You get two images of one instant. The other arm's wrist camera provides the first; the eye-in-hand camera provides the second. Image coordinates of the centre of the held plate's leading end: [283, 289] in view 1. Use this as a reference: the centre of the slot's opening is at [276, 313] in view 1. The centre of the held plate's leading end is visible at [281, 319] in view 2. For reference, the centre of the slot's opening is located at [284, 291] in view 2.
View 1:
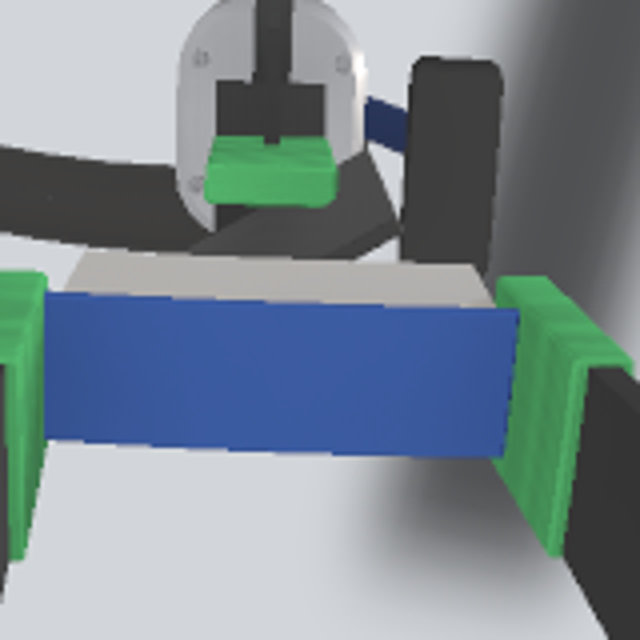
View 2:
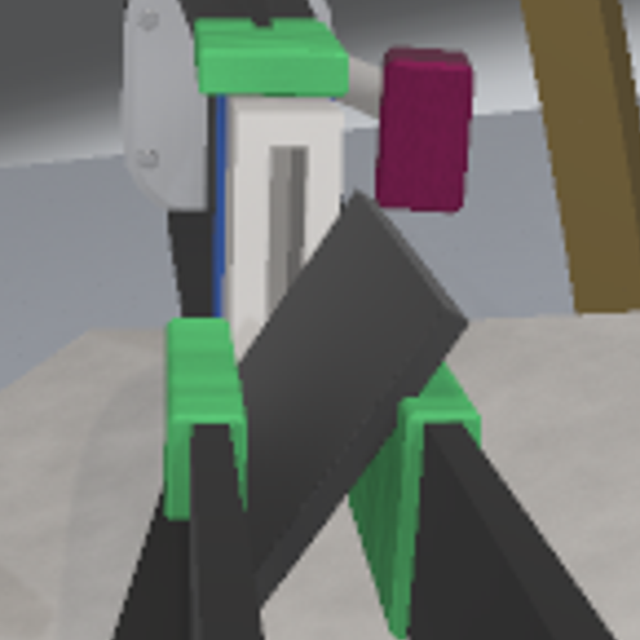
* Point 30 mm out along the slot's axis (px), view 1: [276, 252]
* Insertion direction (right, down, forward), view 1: [-0.09, 0.16, -0.98]
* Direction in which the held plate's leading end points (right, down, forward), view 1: [-0.09, 0.16, -0.98]
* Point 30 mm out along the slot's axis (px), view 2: [307, 357]
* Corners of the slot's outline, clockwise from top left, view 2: [271, 148], [306, 148], [296, 426], [262, 426]
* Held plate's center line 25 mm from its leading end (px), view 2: [300, 383]
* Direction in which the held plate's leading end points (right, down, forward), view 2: [0.02, -0.15, 0.99]
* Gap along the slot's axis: 1.78 cm
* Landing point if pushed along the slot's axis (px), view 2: [269, 282]
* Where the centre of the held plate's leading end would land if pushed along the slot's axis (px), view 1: [284, 328]

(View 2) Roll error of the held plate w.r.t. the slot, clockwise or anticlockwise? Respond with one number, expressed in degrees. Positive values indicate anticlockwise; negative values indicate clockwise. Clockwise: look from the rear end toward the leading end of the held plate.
-32

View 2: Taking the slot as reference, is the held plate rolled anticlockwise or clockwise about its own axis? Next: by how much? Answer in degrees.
32 degrees clockwise

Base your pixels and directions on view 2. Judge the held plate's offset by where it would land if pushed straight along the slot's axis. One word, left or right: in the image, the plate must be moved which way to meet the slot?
right

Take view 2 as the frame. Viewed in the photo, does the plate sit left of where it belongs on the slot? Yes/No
Yes

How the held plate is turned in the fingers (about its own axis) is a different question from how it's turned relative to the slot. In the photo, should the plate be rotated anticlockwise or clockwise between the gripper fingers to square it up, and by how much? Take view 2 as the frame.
It should be rotated 32° anticlockwise between the fingers.

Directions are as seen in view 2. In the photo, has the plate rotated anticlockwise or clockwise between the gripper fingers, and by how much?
It has rotated 32° clockwise between the fingers.

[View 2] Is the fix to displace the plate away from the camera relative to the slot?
Yes

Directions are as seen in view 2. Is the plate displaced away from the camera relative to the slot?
No
